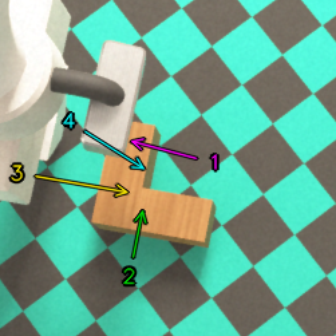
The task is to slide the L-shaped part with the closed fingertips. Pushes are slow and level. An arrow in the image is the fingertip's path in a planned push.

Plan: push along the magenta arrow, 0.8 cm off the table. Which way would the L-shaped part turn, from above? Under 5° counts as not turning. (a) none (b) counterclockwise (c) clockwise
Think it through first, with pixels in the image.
The push goes from (196, 158) to (132, 141).
In the image, it goes mostly left.
The center of mass is at (146, 193).
The push's line passes above the center of mass.
Pushing left, above the center of mass, turns it counterclockwise.
Answer: b
